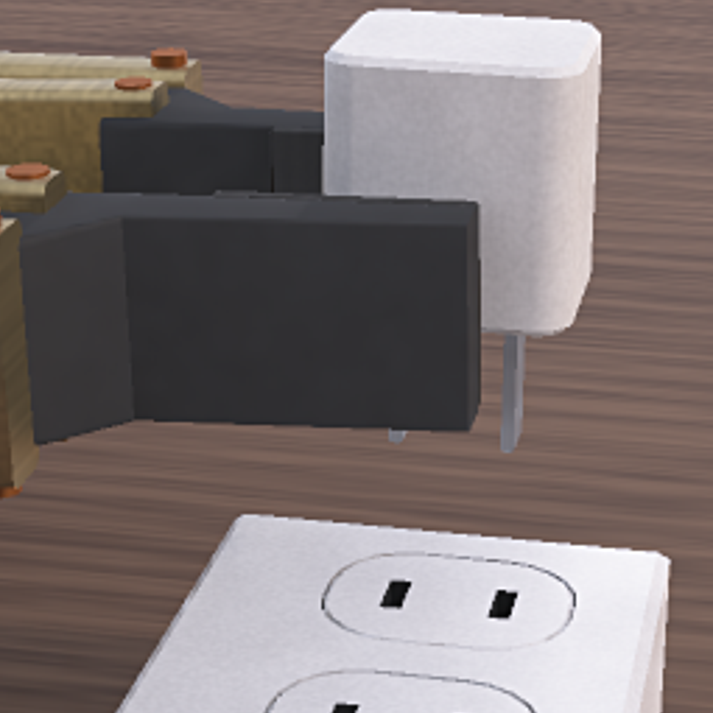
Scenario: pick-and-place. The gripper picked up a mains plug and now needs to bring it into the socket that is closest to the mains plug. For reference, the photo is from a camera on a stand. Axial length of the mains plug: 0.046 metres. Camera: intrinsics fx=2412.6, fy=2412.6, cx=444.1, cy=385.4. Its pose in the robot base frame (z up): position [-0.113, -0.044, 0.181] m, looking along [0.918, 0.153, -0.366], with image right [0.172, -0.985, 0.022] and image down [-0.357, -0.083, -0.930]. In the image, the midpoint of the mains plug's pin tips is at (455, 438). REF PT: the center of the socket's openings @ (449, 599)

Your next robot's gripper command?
It's lined up and straight, so slide it straight in.
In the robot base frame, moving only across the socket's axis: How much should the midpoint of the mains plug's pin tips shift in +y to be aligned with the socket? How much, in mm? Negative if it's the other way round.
0.3
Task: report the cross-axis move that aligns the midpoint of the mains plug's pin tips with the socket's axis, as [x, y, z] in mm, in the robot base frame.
[0.0, 0.3, 0.0]
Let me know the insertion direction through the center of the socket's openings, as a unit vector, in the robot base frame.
[0.00, 0.00, -1.00]
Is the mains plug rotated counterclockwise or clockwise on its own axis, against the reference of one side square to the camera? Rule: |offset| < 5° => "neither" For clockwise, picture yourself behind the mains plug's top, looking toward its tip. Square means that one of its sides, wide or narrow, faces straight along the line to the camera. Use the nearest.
Clockwise
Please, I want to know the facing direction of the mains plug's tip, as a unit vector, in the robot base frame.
[0.00, 0.00, -1.00]
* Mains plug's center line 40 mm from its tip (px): (464, 94)
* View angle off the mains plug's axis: 67°
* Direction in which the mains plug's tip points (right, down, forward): [-0.02, 0.93, 0.36]
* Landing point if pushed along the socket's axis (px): (451, 599)
